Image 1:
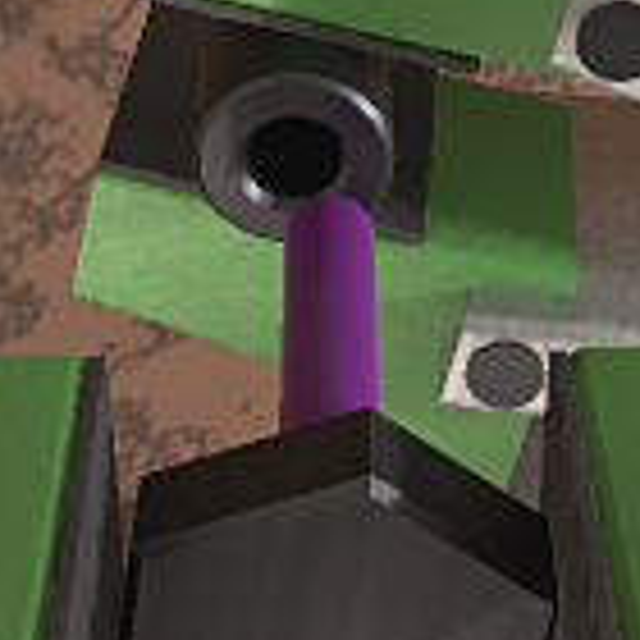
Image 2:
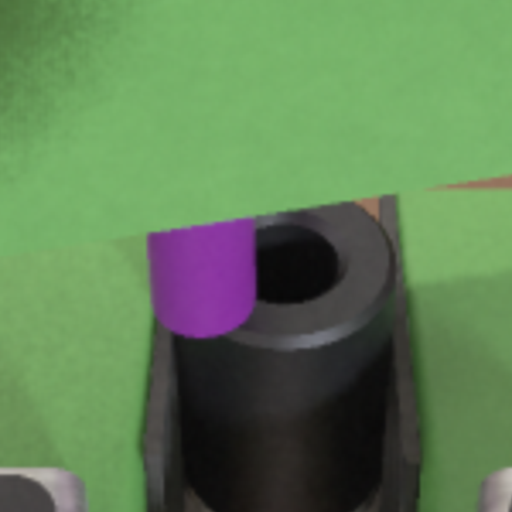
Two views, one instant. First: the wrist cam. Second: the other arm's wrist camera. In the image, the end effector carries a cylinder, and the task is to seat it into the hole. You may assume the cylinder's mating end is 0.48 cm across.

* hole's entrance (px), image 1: (293, 164)
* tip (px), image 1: (329, 232)
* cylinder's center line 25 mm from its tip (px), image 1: (330, 566)
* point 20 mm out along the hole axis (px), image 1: (290, 411)
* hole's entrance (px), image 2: (284, 255)
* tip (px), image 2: (202, 296)
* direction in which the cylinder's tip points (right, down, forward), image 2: [-0.01, 0.82, 0.58]
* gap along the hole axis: 0.2 mm
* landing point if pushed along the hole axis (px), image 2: (203, 299)
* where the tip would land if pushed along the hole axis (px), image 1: (329, 230)
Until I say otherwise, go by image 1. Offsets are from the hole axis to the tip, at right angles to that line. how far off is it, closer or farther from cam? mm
farther, 4.3 mm
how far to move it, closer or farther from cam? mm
closer, 4.3 mm
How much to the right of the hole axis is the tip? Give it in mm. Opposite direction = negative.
1.9
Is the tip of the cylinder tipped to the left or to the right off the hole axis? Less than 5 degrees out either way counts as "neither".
neither
